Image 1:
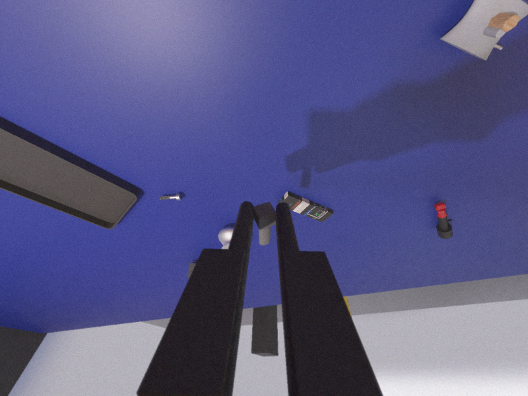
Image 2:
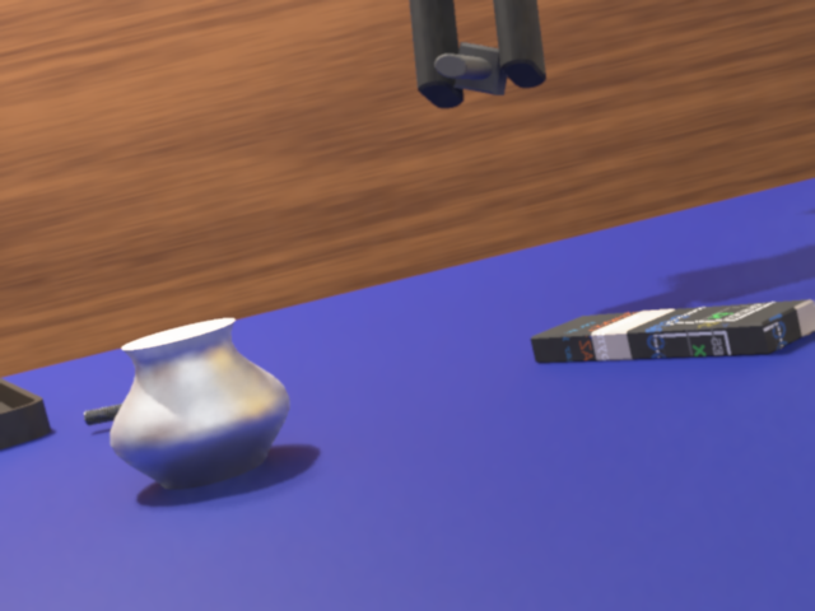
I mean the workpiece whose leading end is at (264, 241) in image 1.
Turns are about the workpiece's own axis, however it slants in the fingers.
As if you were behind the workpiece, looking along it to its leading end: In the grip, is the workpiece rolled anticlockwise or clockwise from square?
Anticlockwise
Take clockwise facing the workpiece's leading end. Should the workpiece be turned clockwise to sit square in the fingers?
No
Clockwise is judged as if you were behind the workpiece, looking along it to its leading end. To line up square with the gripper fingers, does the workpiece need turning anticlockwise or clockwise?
Clockwise
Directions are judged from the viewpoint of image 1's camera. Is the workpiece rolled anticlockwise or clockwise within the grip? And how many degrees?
24° anticlockwise
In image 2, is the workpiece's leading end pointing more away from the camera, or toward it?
Toward
